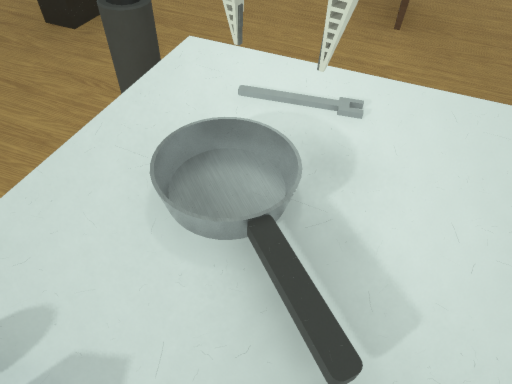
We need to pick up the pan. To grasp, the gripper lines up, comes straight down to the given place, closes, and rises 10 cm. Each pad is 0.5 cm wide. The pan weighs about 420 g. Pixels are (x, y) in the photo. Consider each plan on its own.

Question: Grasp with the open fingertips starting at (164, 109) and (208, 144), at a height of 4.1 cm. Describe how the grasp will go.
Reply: The fingers miss it, and close on air.

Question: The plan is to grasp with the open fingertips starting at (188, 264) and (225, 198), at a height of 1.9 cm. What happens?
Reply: It swings in the fingers, since they grip too far from its center of mass.

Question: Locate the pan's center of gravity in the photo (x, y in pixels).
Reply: (232, 188)
